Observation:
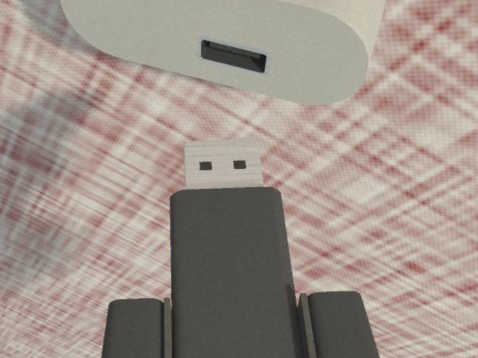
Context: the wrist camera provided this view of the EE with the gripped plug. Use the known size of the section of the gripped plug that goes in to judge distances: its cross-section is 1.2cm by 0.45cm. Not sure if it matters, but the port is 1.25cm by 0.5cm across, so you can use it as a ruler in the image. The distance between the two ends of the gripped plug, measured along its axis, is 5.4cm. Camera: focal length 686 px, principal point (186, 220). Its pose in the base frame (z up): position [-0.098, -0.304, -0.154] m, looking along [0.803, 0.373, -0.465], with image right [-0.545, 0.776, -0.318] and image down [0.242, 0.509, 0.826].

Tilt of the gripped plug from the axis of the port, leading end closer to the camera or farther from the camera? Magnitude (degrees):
Farther, 12 degrees

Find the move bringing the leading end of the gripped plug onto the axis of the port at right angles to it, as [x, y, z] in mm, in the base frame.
[6.3, -1.2, 0.0]

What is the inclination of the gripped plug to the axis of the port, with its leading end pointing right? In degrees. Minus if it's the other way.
-18

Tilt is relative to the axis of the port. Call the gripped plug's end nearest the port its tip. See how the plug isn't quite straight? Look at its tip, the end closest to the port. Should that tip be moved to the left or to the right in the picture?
Right

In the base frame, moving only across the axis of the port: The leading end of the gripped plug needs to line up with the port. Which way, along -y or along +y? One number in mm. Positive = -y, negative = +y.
1.2

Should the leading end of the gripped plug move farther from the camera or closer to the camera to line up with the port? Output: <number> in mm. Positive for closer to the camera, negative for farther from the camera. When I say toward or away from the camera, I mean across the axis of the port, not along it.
-5.2

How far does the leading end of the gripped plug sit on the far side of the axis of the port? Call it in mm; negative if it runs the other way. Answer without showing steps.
-5.2

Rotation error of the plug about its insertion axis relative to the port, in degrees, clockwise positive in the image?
-2

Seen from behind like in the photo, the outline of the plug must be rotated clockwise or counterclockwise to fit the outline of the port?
clockwise

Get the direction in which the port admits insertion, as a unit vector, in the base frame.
[0.00, 0.00, -1.00]

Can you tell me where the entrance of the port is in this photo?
(233, 56)

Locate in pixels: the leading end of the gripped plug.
(220, 148)

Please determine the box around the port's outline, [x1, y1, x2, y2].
[200, 38, 267, 73]

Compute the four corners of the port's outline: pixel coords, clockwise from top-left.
(201, 38), (267, 54), (264, 73), (200, 57)

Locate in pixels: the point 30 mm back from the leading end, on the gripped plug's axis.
(232, 309)

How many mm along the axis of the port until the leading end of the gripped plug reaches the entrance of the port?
23.7 mm

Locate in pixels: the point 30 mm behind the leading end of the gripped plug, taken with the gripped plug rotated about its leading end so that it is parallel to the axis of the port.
(158, 311)

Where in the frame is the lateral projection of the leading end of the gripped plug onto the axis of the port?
(193, 156)

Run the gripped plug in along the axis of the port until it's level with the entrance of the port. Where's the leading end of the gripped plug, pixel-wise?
(259, 45)
